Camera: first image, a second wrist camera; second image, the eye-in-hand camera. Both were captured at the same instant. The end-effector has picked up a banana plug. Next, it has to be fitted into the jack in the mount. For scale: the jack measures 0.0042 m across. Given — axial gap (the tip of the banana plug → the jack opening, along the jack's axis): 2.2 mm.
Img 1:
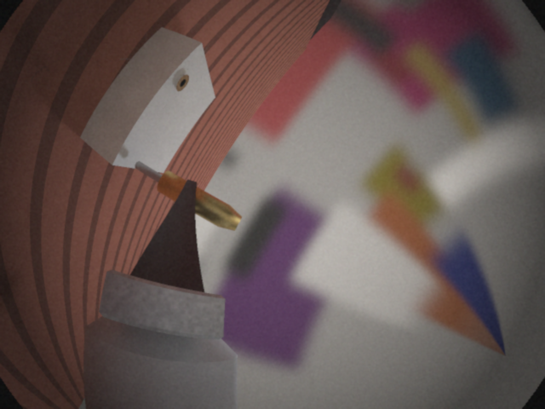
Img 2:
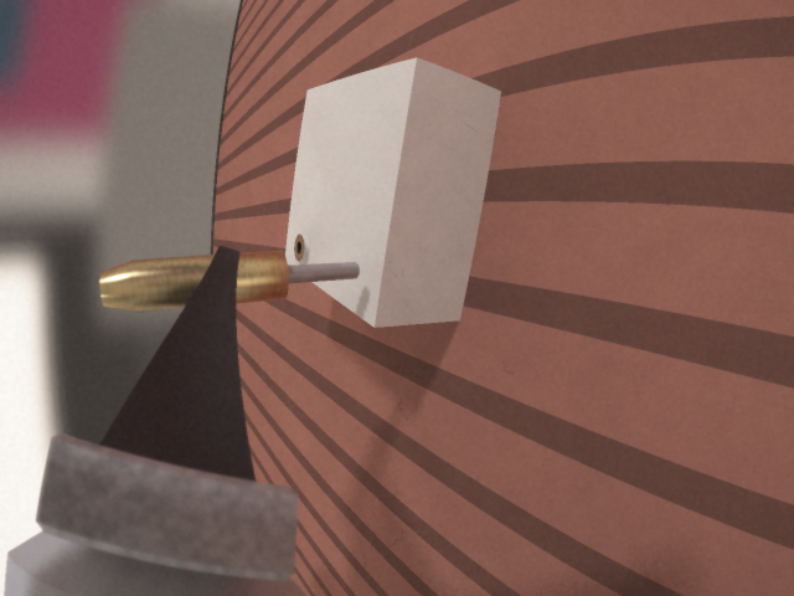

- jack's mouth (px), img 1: (182, 83)
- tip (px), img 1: (136, 164)
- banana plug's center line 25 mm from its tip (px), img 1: (176, 188)
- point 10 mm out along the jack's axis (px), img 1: (198, 91)
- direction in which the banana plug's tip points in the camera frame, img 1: [-0.87, -0.48, -0.10]
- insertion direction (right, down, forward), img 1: [-0.82, -0.54, -0.18]
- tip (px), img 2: (357, 270)
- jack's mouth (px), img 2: (299, 247)
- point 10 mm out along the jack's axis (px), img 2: (270, 247)
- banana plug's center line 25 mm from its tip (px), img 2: (251, 277)
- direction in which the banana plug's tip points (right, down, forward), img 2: [0.87, -0.08, 0.49]
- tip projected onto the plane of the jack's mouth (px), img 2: (365, 270)
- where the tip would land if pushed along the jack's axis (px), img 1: (133, 162)
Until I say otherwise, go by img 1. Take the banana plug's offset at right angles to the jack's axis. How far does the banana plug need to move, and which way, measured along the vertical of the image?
44 mm toward the top
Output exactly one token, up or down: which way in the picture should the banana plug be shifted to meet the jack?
up
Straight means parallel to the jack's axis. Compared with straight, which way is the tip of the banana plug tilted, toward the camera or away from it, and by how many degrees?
Away from the camera, 4.5°
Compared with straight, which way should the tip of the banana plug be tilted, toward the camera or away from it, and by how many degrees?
Toward the camera, 4.5°
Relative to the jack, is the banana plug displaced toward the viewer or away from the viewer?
Away from the viewer
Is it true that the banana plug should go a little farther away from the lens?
No
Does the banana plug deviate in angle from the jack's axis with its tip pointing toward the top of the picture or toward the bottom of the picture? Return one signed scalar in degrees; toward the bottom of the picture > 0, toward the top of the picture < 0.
+4.4
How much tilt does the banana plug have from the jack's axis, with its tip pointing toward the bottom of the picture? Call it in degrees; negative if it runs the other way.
+4.4
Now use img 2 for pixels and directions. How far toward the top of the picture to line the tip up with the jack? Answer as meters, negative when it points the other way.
+0.006
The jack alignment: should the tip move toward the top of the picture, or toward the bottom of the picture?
up
